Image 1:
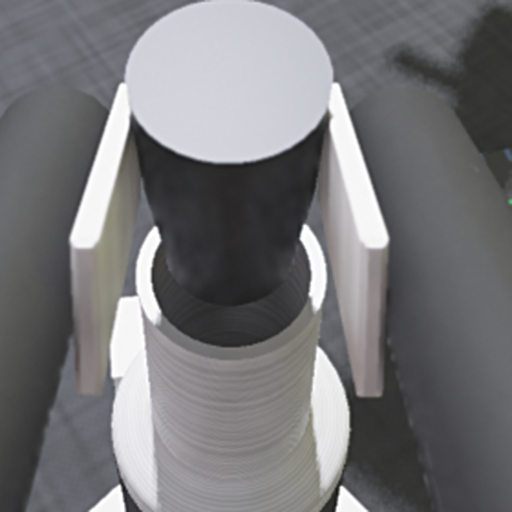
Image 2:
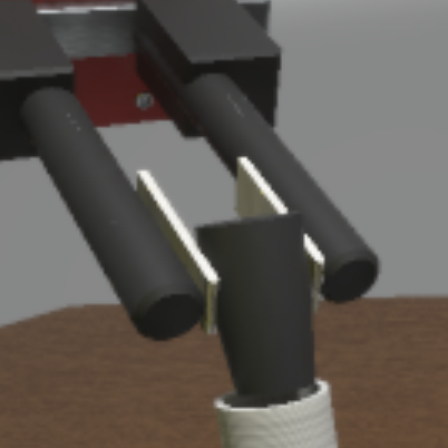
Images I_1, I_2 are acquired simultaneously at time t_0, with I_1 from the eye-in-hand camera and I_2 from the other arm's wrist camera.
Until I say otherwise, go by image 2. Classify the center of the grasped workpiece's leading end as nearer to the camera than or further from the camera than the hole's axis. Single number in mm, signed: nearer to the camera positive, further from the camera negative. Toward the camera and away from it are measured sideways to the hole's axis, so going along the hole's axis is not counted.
2
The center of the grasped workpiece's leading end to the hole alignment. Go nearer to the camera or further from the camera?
further
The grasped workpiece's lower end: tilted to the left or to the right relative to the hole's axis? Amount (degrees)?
1 degree right
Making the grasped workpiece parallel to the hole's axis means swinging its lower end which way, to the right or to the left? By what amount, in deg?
1 degree left
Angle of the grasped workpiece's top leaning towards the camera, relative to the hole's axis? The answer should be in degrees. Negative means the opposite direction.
-3
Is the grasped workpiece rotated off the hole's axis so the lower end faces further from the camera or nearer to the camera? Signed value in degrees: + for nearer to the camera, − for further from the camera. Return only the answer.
3
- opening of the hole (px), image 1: (231, 271)
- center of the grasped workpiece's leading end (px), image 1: (230, 245)
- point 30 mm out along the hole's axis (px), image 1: (231, 109)
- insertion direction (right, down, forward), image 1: [0.00, 0.71, 0.70]
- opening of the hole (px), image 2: (272, 394)
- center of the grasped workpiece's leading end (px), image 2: (276, 386)
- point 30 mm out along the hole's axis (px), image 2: (248, 241)
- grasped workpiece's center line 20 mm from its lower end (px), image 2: (258, 284)
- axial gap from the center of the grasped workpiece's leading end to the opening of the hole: 2 mm
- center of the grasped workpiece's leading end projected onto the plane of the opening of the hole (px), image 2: (277, 396)
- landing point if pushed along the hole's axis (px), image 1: (230, 254)
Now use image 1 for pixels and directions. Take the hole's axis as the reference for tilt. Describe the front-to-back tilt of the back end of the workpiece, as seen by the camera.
Leaning toward the camera
